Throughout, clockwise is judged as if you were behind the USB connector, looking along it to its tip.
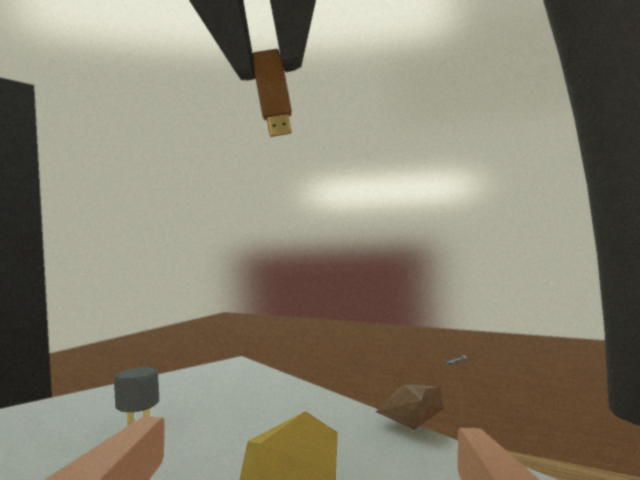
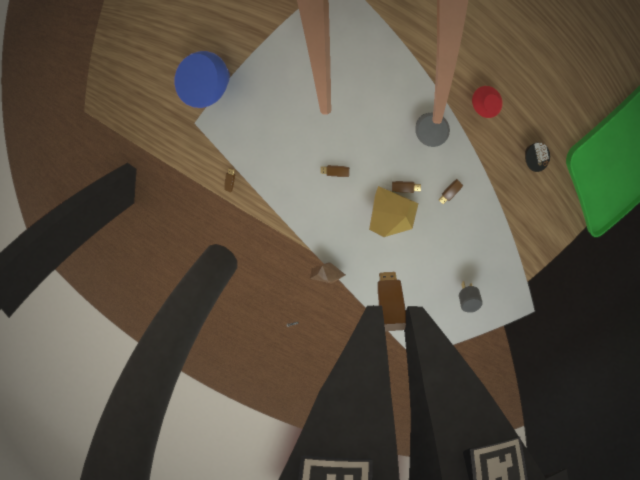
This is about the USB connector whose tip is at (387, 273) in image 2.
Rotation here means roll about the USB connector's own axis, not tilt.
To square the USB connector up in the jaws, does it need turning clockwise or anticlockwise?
Clockwise
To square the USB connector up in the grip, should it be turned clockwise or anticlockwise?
Clockwise
